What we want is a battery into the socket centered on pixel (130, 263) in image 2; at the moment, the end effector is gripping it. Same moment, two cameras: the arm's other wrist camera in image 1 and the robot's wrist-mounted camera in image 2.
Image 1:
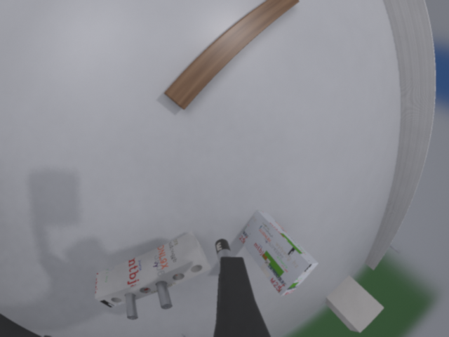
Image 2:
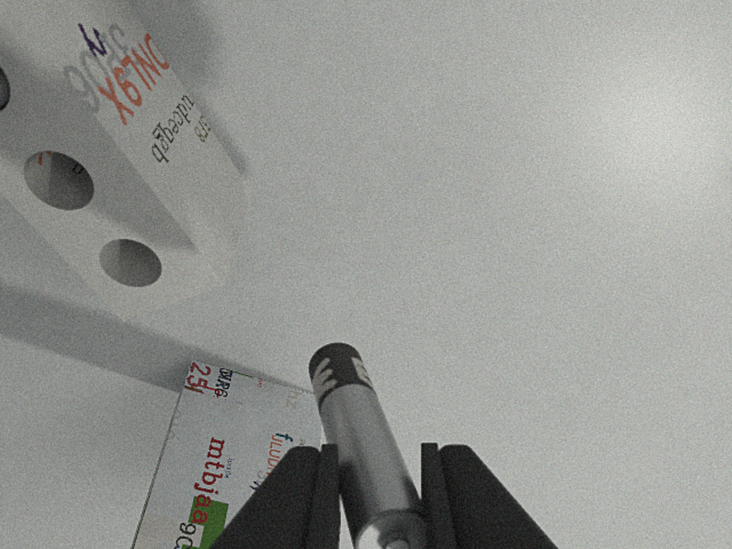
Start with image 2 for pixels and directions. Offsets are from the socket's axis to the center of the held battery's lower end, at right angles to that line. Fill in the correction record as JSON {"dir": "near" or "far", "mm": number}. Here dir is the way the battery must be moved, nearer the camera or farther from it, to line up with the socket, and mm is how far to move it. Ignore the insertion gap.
{"dir": "near", "mm": 5}
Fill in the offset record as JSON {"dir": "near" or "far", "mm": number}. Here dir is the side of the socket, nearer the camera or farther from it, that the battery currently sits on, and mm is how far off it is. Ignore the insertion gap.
{"dir": "far", "mm": 5}
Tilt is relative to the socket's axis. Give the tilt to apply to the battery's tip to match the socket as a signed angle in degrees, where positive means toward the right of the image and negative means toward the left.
+7°
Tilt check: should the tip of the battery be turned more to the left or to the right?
right
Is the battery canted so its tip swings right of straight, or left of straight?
Left
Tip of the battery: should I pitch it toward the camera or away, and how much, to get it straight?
Toward, 19°
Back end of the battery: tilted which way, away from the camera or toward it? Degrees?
Toward the camera, 19°
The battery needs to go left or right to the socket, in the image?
Left
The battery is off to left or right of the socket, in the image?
Right
